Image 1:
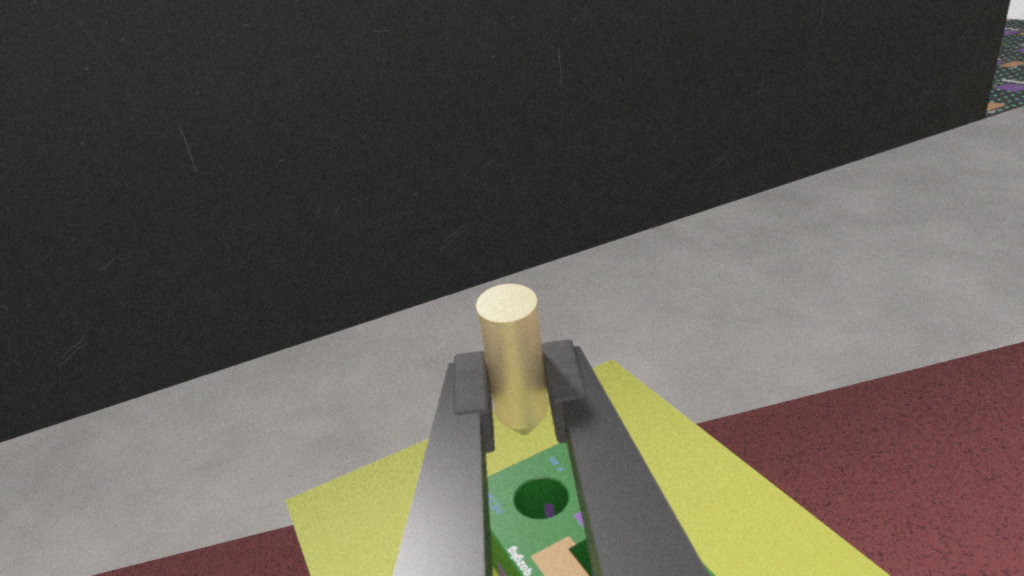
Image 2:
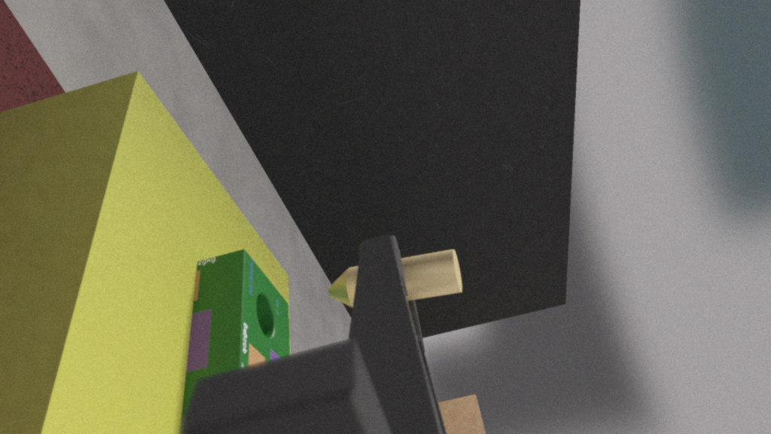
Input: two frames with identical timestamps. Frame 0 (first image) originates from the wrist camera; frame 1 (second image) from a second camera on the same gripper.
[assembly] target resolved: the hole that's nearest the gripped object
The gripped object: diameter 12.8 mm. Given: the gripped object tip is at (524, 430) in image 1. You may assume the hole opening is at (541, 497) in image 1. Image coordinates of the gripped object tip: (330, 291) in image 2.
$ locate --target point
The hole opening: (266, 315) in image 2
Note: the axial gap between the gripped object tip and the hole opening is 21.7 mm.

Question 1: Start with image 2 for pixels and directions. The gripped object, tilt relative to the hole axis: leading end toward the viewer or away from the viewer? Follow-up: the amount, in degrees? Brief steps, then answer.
If it were straight, the gripped object would be seen about 77° from end-on
It's seen about 70° from end-on
Its back end leans 77 - 70 = 7° toward the viewer, so its leading end points away from the viewer
=> 7° away
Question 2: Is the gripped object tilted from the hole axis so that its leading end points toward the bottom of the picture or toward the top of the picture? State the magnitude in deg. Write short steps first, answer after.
Leading end at (330, 291)
30 mm back along its center line: (424, 276)
If it were straight, that would be at (423, 268)
The difference has a component of 7.6 px toward the bottom of the picture
At about 3.34 px/mm, that's 7.6 / 3.34 = 2.3 mm
Its back end leans asin(2.3 / 30) = 4° that way, so its leading end points toward the top of the picture
=> 4° up
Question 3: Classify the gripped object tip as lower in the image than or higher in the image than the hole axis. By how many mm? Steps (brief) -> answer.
Leading end at (330, 291), hole at (266, 315)
Gap along the axis ≈ 21.7 mm
Pushed straight in, it lands at (264, 308)
Its miss has a component of 7.4 px toward the top of the picture
Scale that way ≈ 3.2 px/mm
Offset = 7.4 / 3.2 = 2.3 mm
=> 2.3 mm higher
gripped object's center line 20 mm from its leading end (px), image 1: (516, 371)
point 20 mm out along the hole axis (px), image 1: (533, 437)
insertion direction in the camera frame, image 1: [0.11, 0.87, 0.48]
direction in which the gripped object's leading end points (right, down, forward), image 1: [0.11, 0.79, 0.60]
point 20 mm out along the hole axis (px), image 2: (326, 300)
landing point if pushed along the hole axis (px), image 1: (533, 495)
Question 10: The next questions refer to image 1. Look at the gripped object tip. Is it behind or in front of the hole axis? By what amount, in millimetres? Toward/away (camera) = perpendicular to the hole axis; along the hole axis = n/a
1.1 mm behind
